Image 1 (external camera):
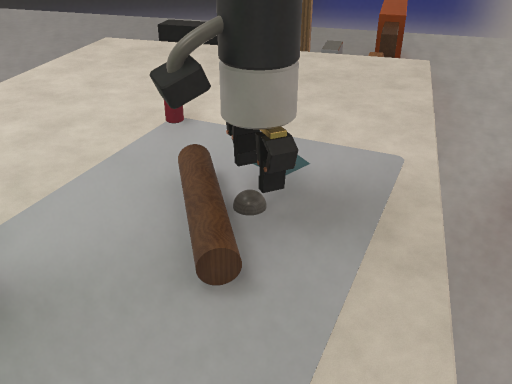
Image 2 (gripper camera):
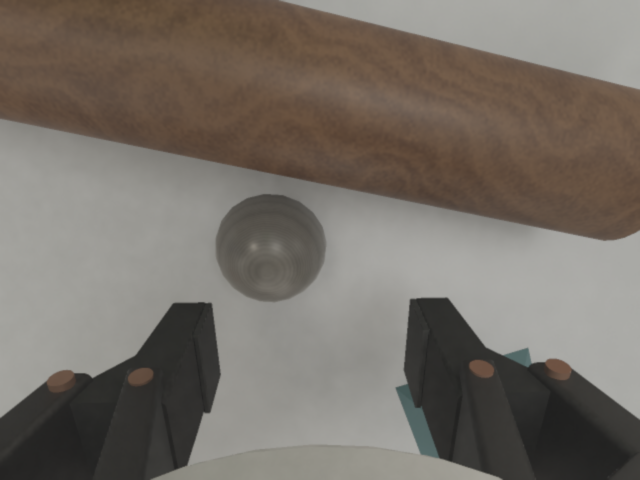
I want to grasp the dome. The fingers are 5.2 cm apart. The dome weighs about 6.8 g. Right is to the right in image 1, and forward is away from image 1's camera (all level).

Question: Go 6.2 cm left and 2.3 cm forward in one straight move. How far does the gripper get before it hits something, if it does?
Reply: About 2.8 cm
